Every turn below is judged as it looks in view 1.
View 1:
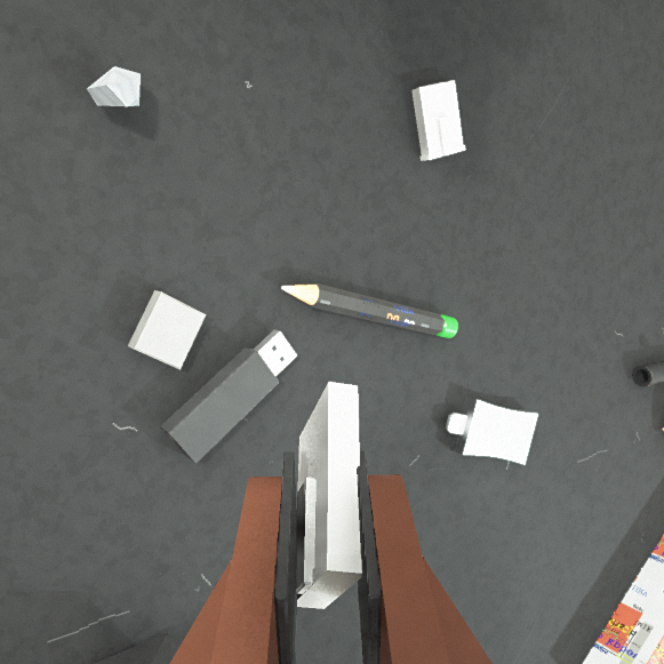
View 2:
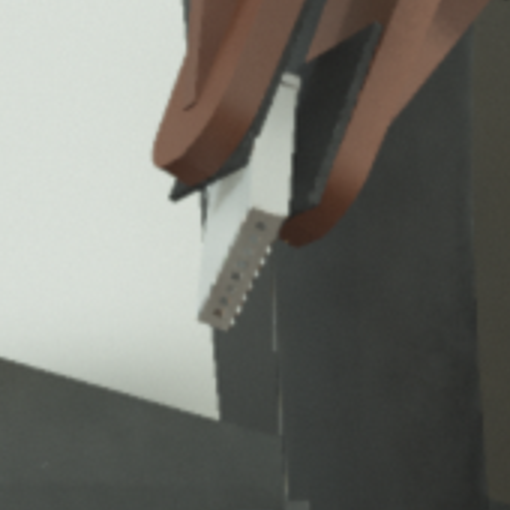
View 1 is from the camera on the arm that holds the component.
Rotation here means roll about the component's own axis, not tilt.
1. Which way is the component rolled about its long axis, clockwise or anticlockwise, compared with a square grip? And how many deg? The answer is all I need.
Clockwise, 15.2 deg
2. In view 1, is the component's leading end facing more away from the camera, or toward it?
Away
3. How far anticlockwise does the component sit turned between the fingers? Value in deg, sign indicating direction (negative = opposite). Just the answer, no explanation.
-15.2
